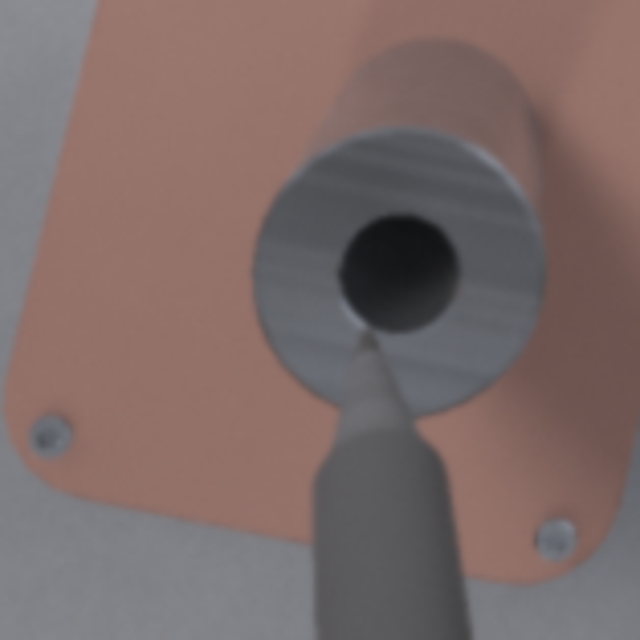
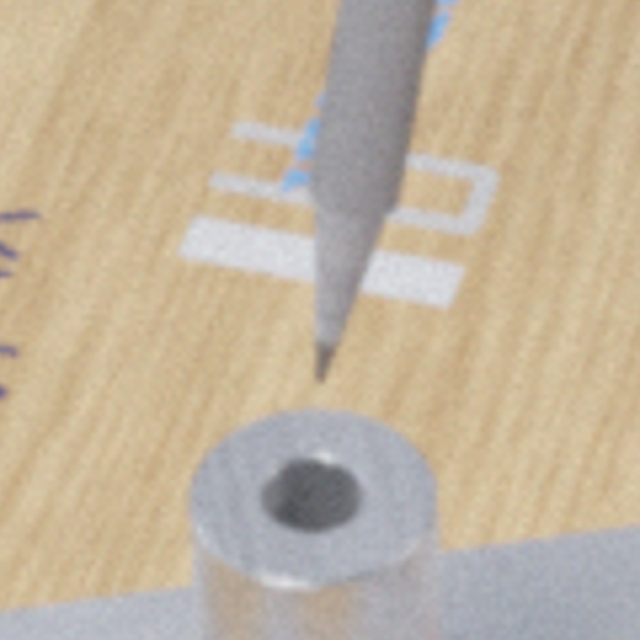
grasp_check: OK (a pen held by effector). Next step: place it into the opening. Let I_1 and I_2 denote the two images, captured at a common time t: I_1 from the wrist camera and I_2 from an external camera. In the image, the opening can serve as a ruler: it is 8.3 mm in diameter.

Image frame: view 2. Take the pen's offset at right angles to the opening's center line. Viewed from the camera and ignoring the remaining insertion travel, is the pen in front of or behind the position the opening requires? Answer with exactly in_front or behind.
in_front
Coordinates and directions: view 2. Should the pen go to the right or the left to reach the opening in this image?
The left
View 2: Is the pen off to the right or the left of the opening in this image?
The right
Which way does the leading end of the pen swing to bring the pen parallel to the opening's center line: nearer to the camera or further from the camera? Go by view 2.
Further
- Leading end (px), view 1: (366, 332)
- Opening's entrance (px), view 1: (399, 274)
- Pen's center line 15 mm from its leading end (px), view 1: (378, 464)
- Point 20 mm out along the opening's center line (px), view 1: (378, 353)
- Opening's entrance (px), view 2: (313, 493)
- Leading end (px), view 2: (320, 381)
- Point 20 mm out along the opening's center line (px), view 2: (308, 316)
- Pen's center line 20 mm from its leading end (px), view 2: (358, 167)
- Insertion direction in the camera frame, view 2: [0.01, 0.67, 0.74]
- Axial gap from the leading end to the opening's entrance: 14 mm
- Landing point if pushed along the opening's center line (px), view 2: (323, 502)
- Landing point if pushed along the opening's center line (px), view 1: (381, 280)
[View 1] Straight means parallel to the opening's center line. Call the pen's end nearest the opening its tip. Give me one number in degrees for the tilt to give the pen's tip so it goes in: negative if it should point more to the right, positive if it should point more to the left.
-7°
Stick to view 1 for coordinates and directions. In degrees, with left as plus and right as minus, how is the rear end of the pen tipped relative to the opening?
-7°
